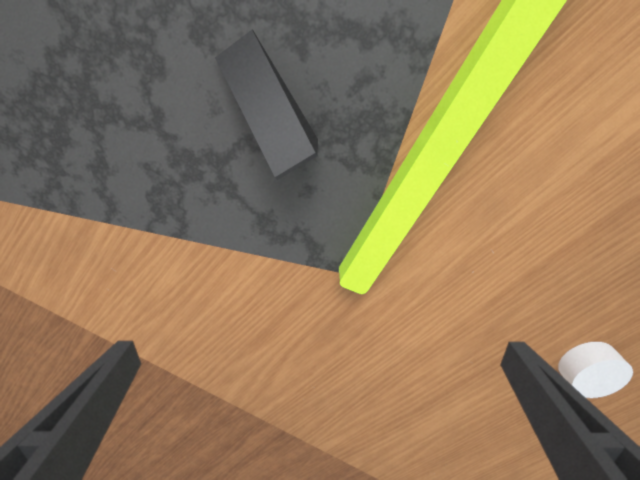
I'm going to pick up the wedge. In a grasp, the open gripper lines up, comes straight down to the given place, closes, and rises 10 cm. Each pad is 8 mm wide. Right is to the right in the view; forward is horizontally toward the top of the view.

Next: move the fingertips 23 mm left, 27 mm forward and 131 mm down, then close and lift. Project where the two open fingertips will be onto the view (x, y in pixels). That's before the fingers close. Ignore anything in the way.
(195, 130) and (360, 130)

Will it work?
Yes.
